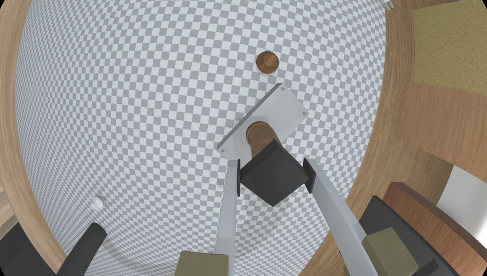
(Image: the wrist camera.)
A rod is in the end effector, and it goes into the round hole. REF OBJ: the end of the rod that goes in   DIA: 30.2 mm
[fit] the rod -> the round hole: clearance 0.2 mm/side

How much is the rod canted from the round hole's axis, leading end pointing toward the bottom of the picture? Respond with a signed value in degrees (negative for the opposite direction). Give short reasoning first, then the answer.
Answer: Leading end at [263, 138]
50 mm back along its center line: [269, 159]
If it were straight, that would be at [274, 155]
The difference has a component of 4.0 px toward the bottom of the picture
At about 1.08 px/mm, that's 4.0 / 1.08 = 3.7 mm
Its tail end leans asin(3.7 / 50) = 4° that way, so its leading end points toward the top of the picture
So: -4
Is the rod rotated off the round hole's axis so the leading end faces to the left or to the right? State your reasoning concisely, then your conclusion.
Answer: Leading end at [263, 138]
50 mm back along its center line: [269, 159]
If it were straight, that would be at [274, 155]
The difference has a component of 4.9 px to the left
At about 1.13 px/mm, that's 4.9 / 1.13 = 4.3 mm
Its tail end leans asin(4.3 / 50) = 5° that way, so its leading end points to the right
So: right
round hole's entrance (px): [260, 136]
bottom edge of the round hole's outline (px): [260, 149]
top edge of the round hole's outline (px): [261, 124]
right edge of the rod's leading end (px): [274, 138]
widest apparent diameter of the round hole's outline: 26 px
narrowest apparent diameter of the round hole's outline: 24 px
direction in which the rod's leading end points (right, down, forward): [0.00, -0.35, 0.94]
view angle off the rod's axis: 22 deg
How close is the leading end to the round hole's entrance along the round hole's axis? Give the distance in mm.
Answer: Hard to tell at this size: roughly 7 to 28 mm. A closer look would help.
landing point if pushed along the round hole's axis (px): [261, 136]
